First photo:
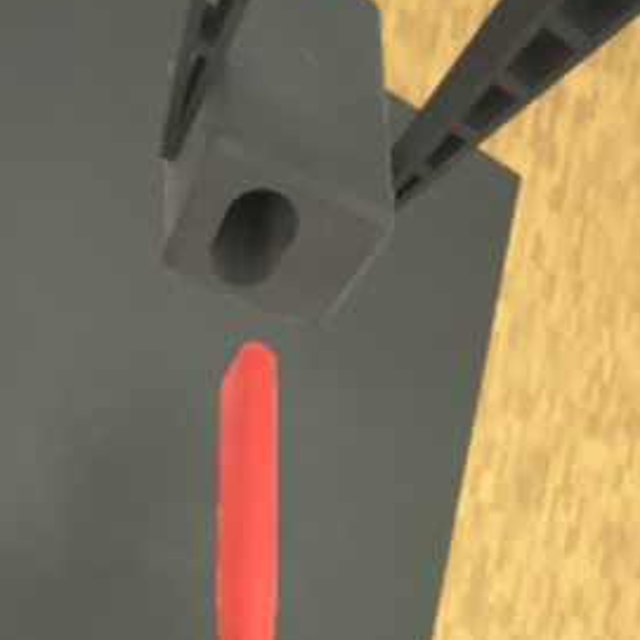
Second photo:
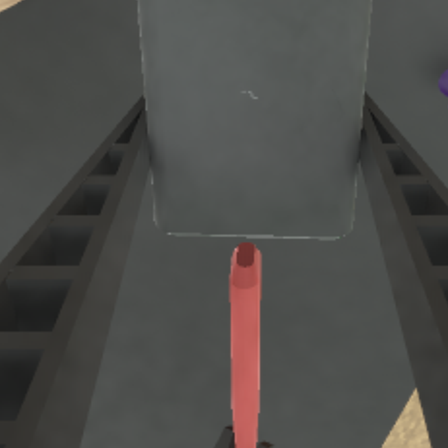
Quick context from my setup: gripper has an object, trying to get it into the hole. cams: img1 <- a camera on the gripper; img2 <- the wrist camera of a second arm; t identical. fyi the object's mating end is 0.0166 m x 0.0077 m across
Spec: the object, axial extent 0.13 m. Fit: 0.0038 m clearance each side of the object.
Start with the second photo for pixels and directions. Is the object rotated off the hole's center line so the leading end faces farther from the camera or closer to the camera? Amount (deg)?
0°

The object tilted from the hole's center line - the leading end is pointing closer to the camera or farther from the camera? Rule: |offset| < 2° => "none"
none

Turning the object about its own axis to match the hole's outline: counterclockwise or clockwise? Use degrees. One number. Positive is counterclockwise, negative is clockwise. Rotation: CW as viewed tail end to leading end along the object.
0

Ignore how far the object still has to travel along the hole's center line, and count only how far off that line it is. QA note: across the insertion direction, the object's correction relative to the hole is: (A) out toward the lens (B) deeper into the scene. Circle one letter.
A

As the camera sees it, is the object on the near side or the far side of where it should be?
the far side

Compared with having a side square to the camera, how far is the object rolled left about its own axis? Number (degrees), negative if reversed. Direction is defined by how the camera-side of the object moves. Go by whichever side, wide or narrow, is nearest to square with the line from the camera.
3

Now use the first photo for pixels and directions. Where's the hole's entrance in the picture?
[251, 241]

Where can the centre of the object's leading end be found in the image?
[247, 358]

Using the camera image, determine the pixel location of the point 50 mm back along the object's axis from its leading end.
[246, 576]

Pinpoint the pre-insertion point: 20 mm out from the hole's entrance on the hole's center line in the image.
[251, 320]

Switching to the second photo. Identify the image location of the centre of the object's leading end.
[245, 254]

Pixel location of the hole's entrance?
[232, 197]

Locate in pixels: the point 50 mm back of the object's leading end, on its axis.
[246, 390]

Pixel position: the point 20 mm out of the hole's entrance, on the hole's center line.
[233, 265]

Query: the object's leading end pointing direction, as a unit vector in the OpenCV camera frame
[0.00, -0.92, -0.39]

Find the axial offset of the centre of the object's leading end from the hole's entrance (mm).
22.6 mm

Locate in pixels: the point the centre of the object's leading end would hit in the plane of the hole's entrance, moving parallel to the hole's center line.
[245, 180]

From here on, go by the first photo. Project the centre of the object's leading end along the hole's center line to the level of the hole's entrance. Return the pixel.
[248, 272]
